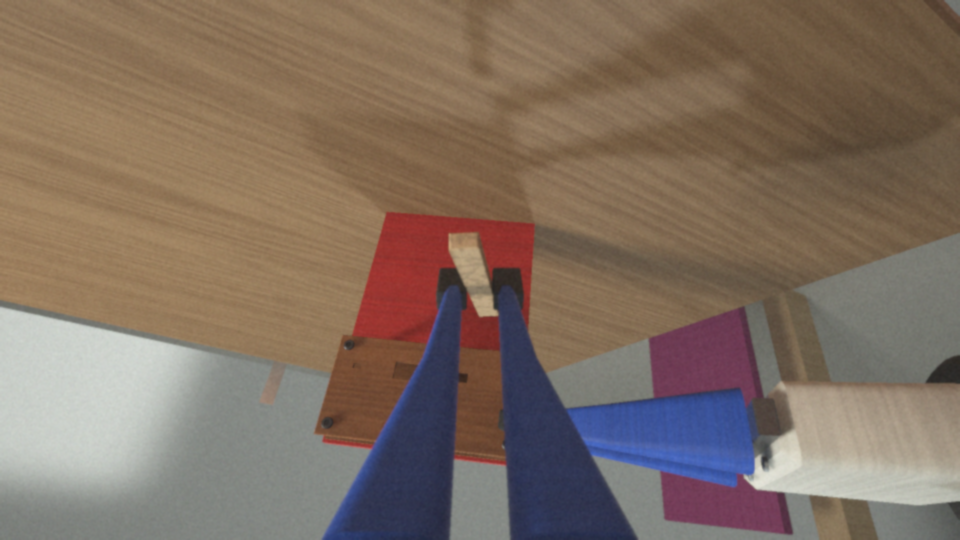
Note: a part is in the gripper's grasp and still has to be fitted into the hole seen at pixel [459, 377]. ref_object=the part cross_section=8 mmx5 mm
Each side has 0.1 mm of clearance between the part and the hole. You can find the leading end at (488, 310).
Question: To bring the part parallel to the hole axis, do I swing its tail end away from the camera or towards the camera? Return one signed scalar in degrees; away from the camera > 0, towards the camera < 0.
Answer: 8
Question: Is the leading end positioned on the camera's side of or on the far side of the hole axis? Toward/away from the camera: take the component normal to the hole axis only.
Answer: far side
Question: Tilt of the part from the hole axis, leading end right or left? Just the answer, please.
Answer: right
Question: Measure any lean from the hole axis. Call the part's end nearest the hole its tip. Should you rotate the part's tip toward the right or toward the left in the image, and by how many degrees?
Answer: Toward the left, 6°
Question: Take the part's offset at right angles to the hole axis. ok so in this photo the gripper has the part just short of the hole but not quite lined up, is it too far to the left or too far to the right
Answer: too far to the right
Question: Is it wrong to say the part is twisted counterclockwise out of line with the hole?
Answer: No
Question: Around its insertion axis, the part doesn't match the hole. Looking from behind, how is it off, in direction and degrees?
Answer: Counter-clockwise by 7°
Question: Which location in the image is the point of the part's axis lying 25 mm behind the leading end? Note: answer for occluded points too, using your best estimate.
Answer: (482, 293)
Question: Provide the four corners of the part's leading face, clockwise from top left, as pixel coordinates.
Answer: (480, 306), (496, 305), (497, 314), (480, 315)
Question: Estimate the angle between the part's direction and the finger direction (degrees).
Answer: 55°
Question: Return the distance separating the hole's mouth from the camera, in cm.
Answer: 21.5 cm
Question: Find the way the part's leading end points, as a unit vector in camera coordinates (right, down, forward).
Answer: [0.11, 0.35, 0.93]
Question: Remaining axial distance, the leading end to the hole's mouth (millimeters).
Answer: 44.6 mm
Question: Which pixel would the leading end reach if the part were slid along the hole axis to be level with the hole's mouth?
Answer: (489, 345)
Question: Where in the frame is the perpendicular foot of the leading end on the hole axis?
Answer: (452, 347)
